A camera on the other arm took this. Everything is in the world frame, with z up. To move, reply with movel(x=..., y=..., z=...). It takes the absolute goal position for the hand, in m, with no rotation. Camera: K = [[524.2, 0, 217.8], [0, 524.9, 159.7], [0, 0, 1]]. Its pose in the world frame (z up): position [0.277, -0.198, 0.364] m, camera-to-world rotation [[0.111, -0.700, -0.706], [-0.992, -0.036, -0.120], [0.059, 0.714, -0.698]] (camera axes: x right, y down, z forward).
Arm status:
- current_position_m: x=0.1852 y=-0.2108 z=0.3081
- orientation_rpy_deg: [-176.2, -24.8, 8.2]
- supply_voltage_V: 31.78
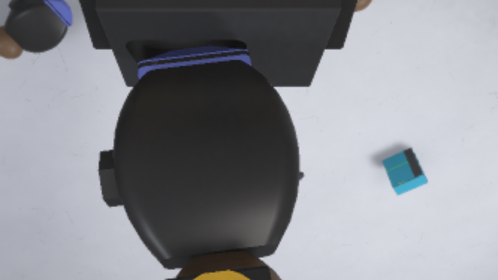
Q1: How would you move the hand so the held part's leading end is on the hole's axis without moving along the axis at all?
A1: movel(x=0.1821, y=-0.2099, z=0.3064)
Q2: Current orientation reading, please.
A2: [-176.2, -24.8, 8.2]
